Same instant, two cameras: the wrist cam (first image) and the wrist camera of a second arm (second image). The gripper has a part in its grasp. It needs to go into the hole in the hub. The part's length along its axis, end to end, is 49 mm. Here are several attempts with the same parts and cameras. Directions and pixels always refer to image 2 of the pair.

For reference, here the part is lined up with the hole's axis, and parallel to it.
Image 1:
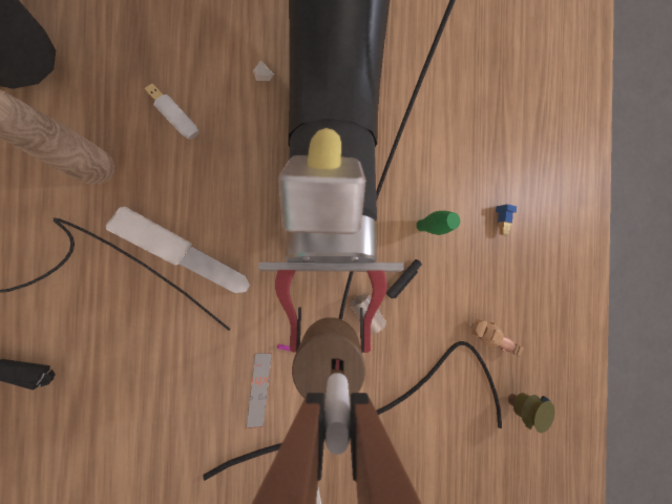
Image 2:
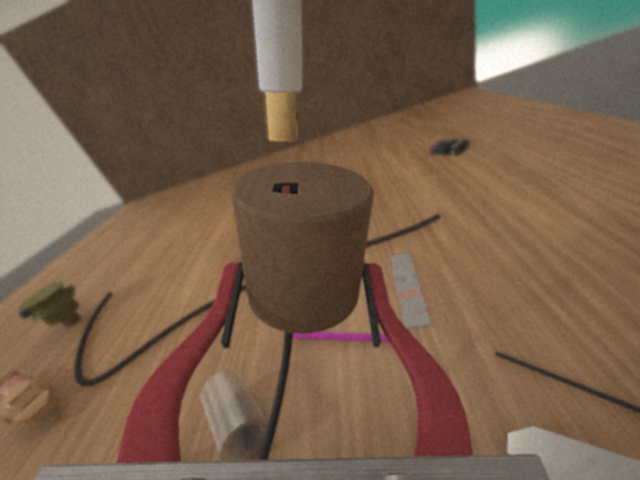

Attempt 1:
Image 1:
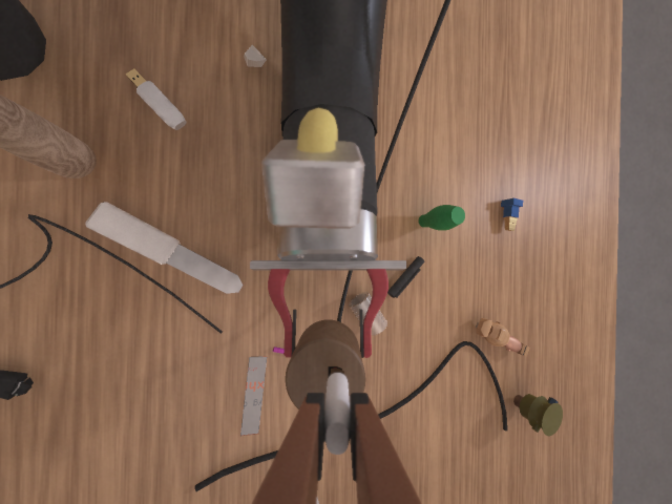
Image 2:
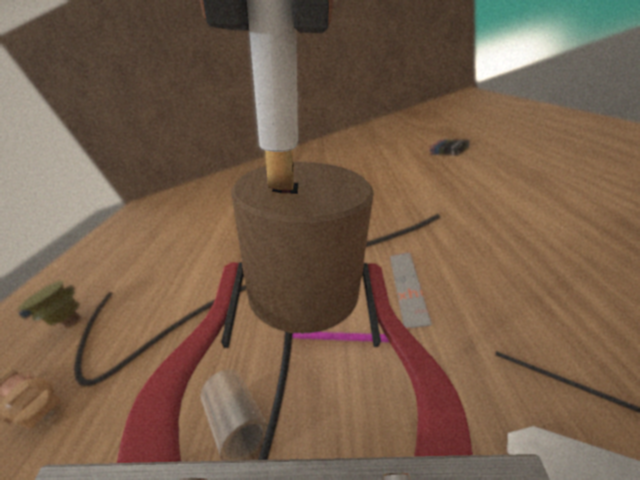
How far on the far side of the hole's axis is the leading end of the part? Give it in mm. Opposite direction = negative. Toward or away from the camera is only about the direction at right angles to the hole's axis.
0.8
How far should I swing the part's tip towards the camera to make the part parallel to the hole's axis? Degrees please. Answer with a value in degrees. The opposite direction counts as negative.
0
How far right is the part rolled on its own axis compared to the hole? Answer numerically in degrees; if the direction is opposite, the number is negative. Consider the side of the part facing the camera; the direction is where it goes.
0
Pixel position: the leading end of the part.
[281, 184]
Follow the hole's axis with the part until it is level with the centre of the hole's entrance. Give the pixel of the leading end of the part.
[281, 186]
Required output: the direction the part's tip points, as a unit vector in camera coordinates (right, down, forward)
[-0.03, 0.83, 0.56]
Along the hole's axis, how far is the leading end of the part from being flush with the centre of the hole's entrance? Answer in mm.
0.7 mm

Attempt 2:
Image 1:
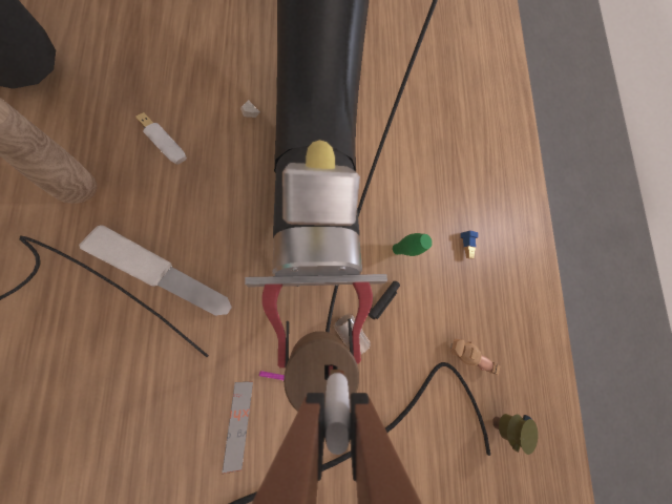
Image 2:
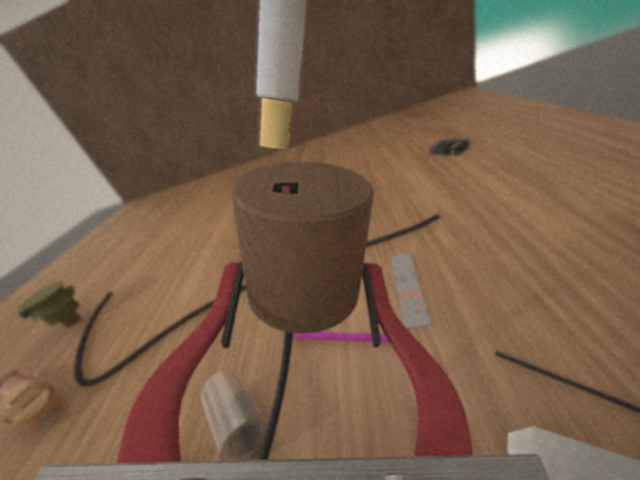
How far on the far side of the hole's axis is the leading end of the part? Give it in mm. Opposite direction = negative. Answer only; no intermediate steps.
-0.3
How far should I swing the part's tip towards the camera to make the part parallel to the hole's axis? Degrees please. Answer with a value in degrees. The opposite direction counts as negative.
-9
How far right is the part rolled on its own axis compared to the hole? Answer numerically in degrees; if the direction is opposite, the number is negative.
1
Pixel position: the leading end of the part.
[274, 147]
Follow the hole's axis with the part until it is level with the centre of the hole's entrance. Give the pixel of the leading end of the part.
[277, 188]
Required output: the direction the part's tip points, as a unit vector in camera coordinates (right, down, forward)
[-0.13, 0.90, 0.41]
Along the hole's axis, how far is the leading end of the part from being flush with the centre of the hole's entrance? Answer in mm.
12.3 mm

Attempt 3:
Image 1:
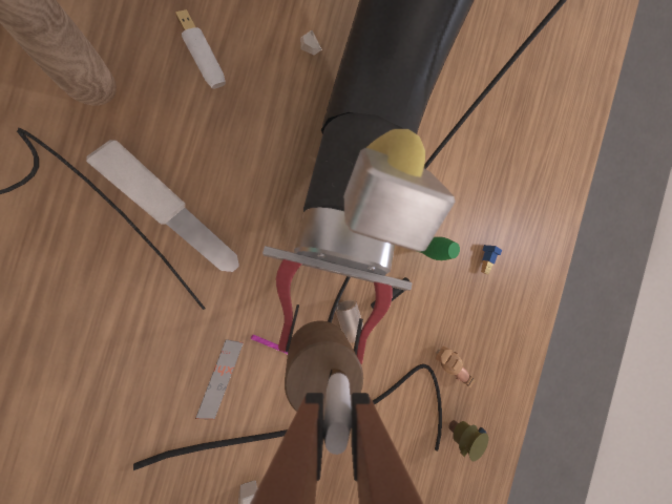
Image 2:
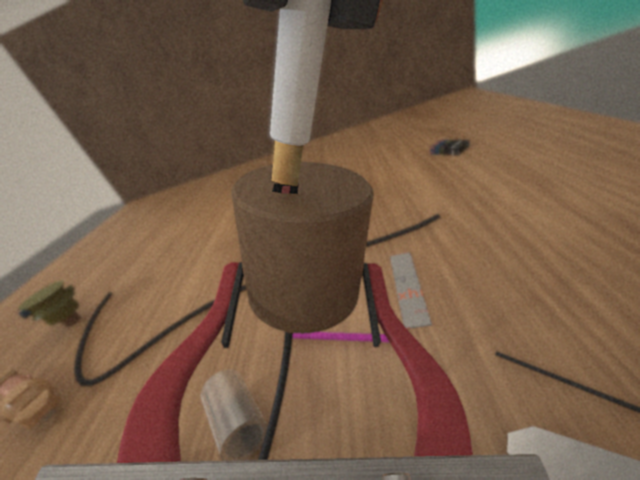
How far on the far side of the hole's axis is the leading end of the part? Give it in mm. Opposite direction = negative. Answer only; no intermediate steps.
-2.5
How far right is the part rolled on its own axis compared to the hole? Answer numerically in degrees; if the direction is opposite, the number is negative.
2
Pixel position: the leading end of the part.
[284, 179]
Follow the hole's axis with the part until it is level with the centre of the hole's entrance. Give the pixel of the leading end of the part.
[285, 191]
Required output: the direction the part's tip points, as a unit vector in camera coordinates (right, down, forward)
[-0.18, 0.82, 0.54]
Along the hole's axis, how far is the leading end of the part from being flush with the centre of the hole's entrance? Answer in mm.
3.6 mm
